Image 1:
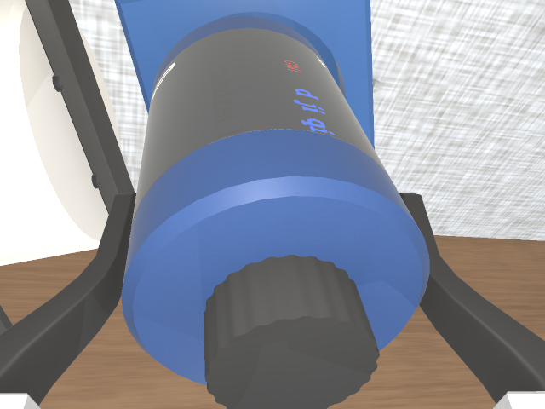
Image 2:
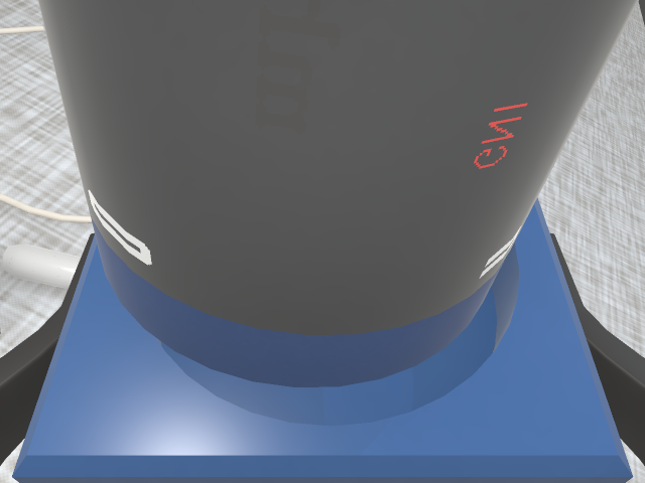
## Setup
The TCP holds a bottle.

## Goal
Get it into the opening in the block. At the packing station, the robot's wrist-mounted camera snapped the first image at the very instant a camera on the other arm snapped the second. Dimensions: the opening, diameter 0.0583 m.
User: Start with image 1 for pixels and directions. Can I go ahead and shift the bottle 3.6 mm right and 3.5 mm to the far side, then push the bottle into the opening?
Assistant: Not yet. Tilt the bottle's tail end 6 degrees left and 6 degrees to the near side, pivoting on its leading end. Then make that move, and push it straight in.
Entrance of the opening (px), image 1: (255,108)
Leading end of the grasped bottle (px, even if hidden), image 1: (243,106)
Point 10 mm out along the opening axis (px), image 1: (255,120)
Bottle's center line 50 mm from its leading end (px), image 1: (262,208)
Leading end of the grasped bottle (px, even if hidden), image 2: (300,226)
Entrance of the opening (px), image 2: (328,244)
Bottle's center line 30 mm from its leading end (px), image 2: (326,22)
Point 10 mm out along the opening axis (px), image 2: (329,199)
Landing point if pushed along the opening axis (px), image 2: (302,258)
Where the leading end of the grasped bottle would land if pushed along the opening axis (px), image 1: (244,97)
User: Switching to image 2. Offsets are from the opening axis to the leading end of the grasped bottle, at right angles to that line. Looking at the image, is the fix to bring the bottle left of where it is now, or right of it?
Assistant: The fix is to bring it right.
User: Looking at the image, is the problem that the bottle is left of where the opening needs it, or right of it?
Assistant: It's left of it.
